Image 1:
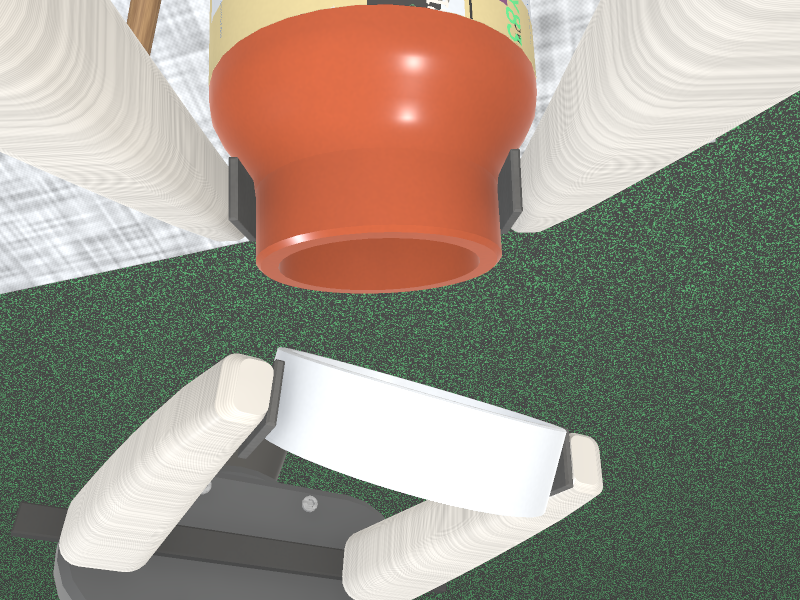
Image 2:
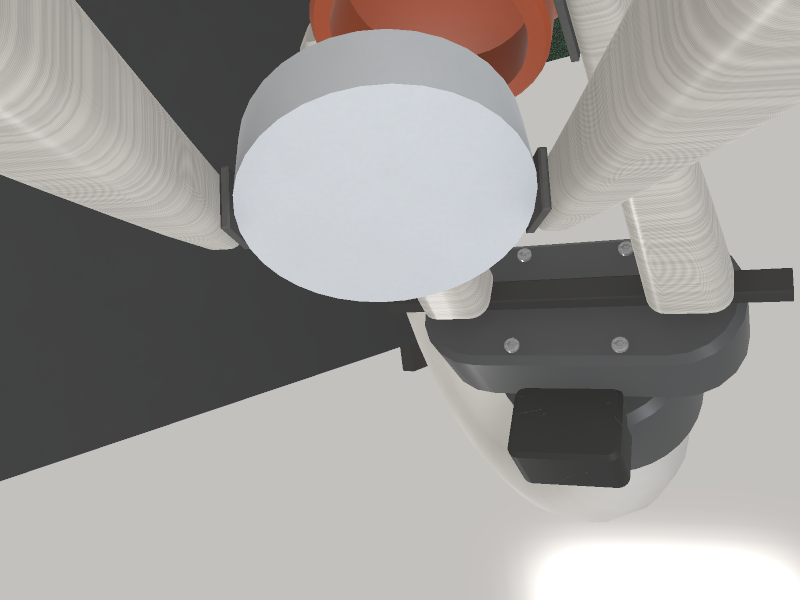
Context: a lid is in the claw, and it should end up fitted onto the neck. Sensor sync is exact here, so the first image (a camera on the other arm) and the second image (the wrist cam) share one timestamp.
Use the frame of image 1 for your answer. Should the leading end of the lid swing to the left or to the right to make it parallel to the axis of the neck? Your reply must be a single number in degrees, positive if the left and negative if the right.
18
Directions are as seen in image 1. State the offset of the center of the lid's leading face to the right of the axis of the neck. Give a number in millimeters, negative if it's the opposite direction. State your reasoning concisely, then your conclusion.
Leading end at (420, 387), neck at (379, 267)
Gap along the axis ≈ 23.2 mm
Pushed straight on, it lands at (415, 261)
Its miss has a component of 35.7 px to the right
Scale that way ≈ 5.32 px/mm
Offset = 35.7 / 5.32 = 6.7 mm
So: 6.7
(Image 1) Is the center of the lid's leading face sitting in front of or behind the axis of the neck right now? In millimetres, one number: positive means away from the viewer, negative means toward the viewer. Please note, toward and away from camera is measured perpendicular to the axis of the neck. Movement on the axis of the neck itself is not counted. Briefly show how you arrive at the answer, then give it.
Image 1: leading end at (420, 387), neck at (379, 267)
Image 2: leading end at (382, 156), neck at (427, 41)
Let g be the gap along the axis, d the offset away from image 1's camera, and s the offset to the right in image 1
s ≈ 6.7 mm
In image 1 it looks 21.6 mm out along the axis: 0.97 g + 0.25 d - 0.01 s = 21.6
In image 2 it looks 21.3 mm out along the axis: 0.74 g - 0.58 d + 0.36 s = 21.3
Solving: g = 23.1 mm, d = -3.1 mm
So: -3.1
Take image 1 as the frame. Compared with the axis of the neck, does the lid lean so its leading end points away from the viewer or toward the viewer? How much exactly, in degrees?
Toward, 7 degrees
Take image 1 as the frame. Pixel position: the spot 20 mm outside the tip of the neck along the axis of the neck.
(383, 372)
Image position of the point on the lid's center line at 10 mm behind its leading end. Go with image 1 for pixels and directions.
(405, 441)
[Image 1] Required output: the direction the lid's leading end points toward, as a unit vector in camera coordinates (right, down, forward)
[0.28, -0.96, 0.07]
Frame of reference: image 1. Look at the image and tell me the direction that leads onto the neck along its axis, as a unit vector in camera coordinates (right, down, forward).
[-0.04, -0.98, 0.20]
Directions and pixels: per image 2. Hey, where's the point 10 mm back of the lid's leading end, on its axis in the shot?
(385, 194)
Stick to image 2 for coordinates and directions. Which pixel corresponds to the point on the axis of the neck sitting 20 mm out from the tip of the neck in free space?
(410, 126)
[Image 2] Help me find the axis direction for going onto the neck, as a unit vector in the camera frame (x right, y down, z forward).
[0.17, -0.91, 0.38]
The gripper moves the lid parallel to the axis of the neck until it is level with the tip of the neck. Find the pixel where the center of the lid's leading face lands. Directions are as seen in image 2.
(403, 59)
